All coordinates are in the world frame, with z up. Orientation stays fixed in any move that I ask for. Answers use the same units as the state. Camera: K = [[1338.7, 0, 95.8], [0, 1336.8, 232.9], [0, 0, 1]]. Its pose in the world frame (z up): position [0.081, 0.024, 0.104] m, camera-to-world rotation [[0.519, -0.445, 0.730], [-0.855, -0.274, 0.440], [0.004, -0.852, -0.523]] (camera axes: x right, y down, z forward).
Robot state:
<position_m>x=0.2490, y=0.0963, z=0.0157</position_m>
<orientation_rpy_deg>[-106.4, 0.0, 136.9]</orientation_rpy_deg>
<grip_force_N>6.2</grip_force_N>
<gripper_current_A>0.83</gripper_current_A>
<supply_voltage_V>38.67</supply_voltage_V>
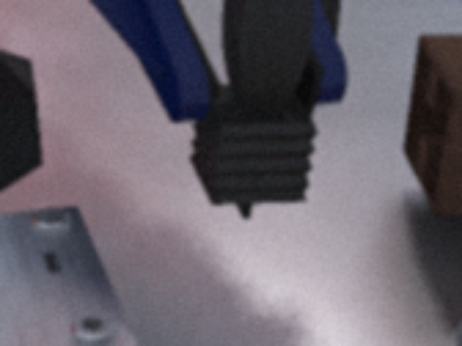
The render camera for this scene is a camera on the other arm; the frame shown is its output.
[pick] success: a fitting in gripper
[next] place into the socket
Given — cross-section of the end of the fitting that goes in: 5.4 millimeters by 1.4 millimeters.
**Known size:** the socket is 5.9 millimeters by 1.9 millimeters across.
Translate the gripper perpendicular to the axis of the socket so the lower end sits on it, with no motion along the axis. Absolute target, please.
x=0.2208, y=0.1143, z=0.0157

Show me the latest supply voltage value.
38.67 V

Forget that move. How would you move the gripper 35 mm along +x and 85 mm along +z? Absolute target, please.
x=0.2840, y=0.0963, z=0.1007
